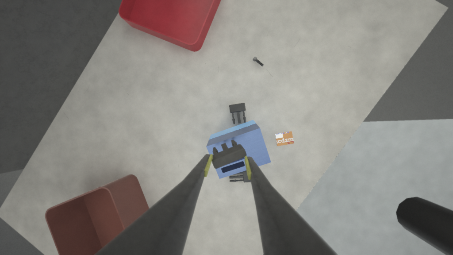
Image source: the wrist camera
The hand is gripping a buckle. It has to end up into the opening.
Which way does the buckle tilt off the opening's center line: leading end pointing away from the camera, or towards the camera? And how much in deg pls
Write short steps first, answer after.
Leading end at (223, 145)
30 mm back along its center line: (228, 155)
If it were straight, that would be at (223, 156)
The difference has a component of 1.0 px towards the camera
At about 1.0 px/mm, that's 1.0 / 1.0 = 1.0 mm
Its rear end leans asin(1.0 / 30) = 2° that way, so its leading end points away from the camera
Final answer: away, 2 deg
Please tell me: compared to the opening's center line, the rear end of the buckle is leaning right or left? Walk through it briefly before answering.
Leading end at (223, 145)
30 mm back along its center line: (228, 155)
If it were straight, that would be at (223, 156)
The difference has a component of 5.3 px right
At about 1.08 px/mm, that's 5.3 / 1.08 = 4.9 mm
Its rear end leans asin(4.9 / 30) = 9° that way, so its leading end points left
Final answer: right
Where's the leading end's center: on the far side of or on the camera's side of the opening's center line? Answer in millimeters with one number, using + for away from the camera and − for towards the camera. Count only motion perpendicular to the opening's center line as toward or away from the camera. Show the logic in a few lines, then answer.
Leading end at (223, 145), opening at (232, 167)
Gap along the axis ≈ 5.3 mm
Pushed straight in, it lands at (224, 144)
Its miss has a component of 22.8 px towards the camera
Scale that way ≈ 0.8 px/mm
Offset = 22.8 / 0.8 = 28.5 mm
Final answer: -28.5
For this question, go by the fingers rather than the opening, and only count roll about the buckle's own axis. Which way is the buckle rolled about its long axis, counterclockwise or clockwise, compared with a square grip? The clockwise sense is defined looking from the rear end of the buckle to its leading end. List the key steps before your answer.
Across its leading end, its midline runs from (213, 149) to (234, 141)
Square in the fingers, that would run from (213, 145) to (234, 145)
So it's rolled about 23° counterclockwise
Final answer: counterclockwise
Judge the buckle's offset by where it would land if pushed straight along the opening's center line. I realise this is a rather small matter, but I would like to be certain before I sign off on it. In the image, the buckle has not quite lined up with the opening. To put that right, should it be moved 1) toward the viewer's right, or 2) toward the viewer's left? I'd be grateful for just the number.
1
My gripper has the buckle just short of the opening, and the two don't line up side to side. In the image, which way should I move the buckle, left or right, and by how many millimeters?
Right, 10.3 mm
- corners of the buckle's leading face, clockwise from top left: (212, 147), (233, 139), (234, 143), (214, 152)
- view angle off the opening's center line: 27 deg
